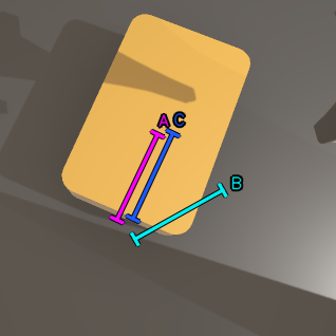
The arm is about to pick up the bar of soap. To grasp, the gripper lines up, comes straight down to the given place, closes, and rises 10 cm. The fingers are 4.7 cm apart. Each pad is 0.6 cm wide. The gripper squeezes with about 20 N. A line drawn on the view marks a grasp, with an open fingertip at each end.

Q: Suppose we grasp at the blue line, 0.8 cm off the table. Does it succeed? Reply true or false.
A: false
